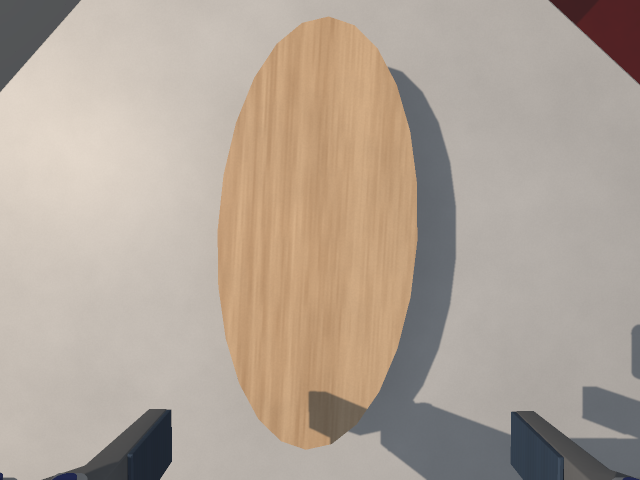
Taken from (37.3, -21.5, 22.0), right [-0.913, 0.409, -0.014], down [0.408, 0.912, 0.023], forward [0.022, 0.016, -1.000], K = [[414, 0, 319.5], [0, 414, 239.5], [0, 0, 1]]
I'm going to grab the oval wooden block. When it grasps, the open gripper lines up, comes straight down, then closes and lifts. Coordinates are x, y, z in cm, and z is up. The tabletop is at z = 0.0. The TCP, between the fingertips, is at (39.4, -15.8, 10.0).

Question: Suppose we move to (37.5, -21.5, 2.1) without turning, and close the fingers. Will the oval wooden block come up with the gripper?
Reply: Yes
